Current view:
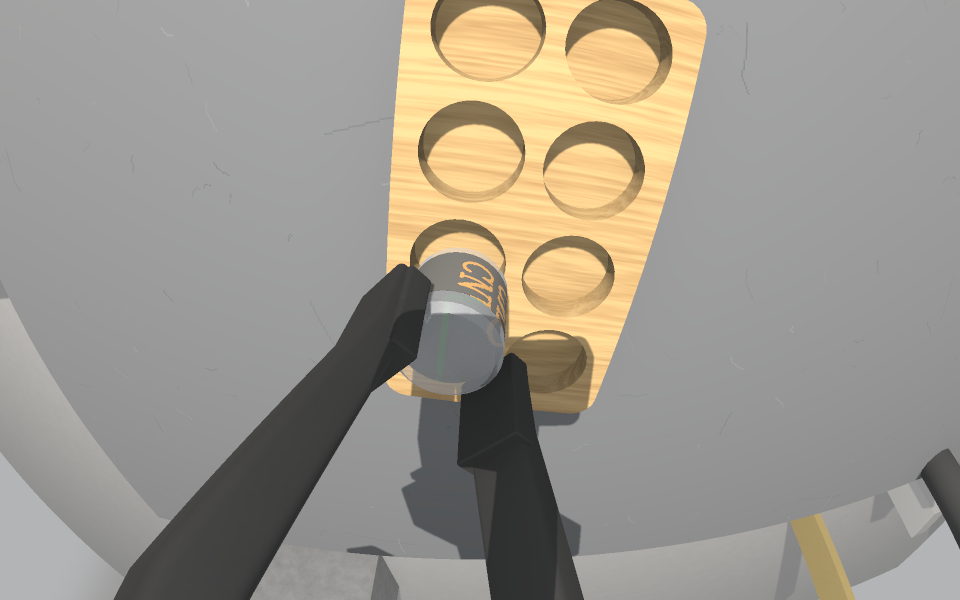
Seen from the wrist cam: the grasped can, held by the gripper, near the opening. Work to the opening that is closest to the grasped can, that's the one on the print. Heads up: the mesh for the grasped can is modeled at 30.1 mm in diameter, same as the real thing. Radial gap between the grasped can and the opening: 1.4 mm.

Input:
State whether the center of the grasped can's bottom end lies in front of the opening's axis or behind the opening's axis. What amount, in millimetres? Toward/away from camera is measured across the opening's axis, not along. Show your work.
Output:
Leading end at (460,288), opening at (457,263)
Gap along the axis ≈ 11.3 mm
Pushed straight in, it lands at (463,271)
Its miss has a component of 6.3 px away from the viewer
Scale that way ≈ 2.56 px/mm
Offset = 6.3 / 2.56 = 2.5 mm
Final answer: 2.5 mm behind
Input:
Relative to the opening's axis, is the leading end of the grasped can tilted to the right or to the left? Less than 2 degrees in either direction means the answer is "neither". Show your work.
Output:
Leading end at (460,288)
30 mm back along its center line: (447,341)
If it were straight, that would be at (453,346)
The difference has a component of 5.9 px to the left
At about 3.75 px/mm, that's 5.9 / 3.75 = 1.6 mm
Its back end leans asin(1.6 / 30) = 3° that way, so its leading end points to the right
Final answer: right
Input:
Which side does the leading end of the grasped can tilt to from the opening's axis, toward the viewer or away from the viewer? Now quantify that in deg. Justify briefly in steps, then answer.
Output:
If it were straight, the grasped can would be seen about 31° from end-on
It's seen about 29° from end-on
Its back end leans 31 - 29 = 2° toward the viewer, so its leading end points away from the viewer
Final answer: 2 degrees away
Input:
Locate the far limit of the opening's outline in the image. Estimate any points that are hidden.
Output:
(451,303)
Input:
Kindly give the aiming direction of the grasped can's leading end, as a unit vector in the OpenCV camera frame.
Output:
[0.09, -0.49, 0.87]
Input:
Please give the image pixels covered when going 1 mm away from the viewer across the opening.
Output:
2.6
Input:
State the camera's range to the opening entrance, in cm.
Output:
15.6 cm
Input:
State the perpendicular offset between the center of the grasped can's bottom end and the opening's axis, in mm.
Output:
3.3
